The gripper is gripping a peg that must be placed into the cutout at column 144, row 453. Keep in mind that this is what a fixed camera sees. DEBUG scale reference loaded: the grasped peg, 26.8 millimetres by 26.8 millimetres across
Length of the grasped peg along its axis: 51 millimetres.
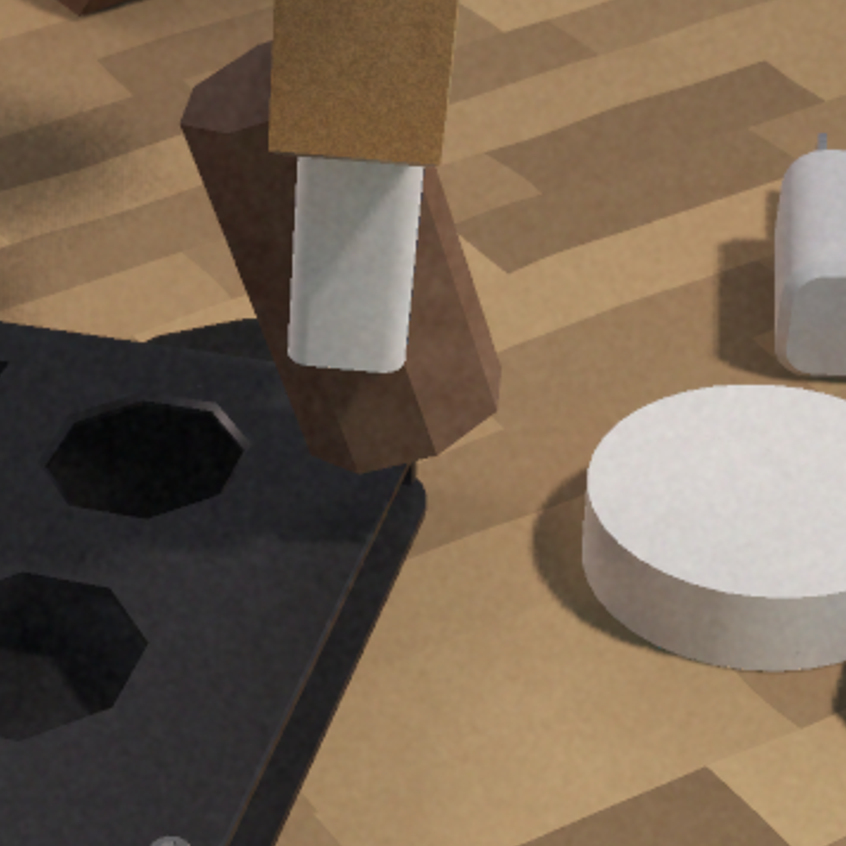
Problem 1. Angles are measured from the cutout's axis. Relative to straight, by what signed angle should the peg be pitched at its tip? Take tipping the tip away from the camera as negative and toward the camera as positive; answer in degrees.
-7°
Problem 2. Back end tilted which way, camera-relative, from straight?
Away from the camera.
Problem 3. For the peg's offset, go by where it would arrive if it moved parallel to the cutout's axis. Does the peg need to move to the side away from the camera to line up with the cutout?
Yes
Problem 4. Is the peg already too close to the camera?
Yes
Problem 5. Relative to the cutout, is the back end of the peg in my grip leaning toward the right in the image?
No
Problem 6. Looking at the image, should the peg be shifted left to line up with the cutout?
Yes
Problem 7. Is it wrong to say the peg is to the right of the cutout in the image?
No
